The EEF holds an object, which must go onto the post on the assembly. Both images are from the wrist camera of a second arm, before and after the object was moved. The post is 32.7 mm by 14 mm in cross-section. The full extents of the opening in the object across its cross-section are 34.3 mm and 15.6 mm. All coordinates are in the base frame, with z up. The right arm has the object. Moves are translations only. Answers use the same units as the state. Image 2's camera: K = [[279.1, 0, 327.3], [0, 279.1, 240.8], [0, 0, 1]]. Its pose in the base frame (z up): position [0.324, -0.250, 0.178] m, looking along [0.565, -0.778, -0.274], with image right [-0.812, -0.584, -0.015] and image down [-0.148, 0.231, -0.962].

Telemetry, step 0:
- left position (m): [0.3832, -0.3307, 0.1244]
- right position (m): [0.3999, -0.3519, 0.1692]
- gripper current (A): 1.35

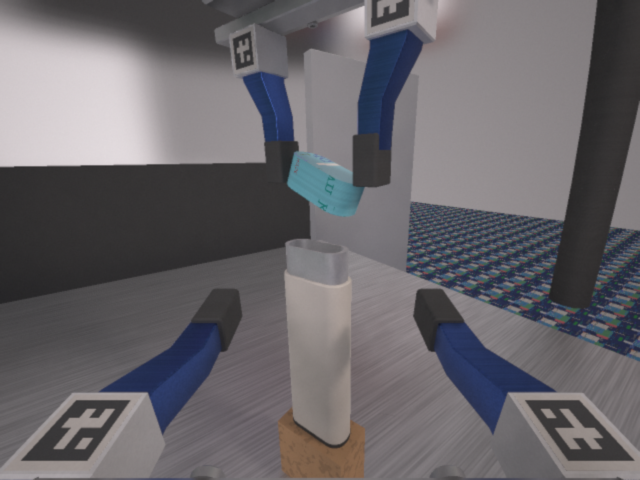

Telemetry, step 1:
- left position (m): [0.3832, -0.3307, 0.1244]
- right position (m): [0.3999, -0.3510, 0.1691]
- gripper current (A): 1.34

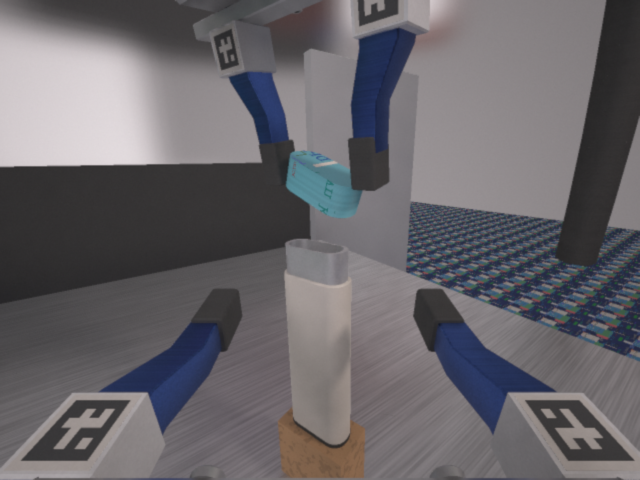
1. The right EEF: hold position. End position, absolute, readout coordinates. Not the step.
[0.3999, -0.3510, 0.1691]

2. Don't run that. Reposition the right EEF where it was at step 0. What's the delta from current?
[0.0000, -0.0009, 0.0001]
